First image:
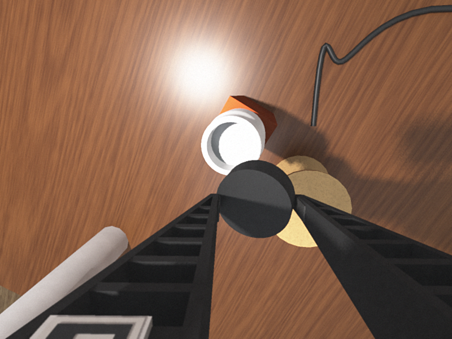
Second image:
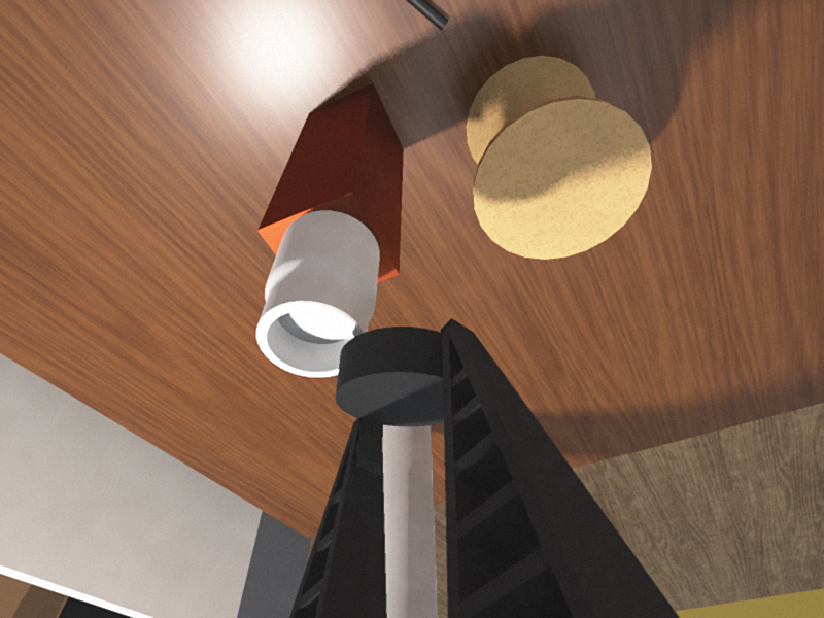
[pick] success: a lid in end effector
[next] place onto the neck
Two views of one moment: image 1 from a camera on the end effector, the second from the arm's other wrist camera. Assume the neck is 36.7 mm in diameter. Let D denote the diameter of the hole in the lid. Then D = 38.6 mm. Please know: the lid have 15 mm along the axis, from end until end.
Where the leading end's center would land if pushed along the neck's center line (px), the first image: (258, 189)

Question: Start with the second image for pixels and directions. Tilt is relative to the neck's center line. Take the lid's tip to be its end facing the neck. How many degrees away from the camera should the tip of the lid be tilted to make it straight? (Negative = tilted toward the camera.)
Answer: 14°

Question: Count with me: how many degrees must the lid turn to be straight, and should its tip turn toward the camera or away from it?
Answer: 14 degrees, away from the camera.
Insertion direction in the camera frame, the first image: [0.15, -0.27, 0.95]
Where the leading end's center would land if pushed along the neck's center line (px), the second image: (405, 346)

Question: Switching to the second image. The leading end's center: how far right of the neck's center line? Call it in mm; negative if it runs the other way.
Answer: 31.7

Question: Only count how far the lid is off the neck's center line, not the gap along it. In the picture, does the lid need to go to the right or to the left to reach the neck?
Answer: It needs to go to the left.
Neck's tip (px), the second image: (311, 343)
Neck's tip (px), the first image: (230, 146)
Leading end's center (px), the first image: (258, 193)
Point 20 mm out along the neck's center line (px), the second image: (301, 390)
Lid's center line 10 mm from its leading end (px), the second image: (404, 388)
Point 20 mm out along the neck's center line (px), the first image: (225, 154)
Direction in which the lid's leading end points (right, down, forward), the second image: [0.02, -0.83, 0.56]
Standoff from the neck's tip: 6.3 mm
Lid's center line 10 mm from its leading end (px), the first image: (254, 201)
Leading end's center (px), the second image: (405, 360)

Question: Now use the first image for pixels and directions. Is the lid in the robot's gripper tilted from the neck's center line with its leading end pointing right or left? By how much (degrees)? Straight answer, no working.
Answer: Right, 10°

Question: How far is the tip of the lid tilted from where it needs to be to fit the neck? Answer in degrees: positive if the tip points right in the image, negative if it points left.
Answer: +10°
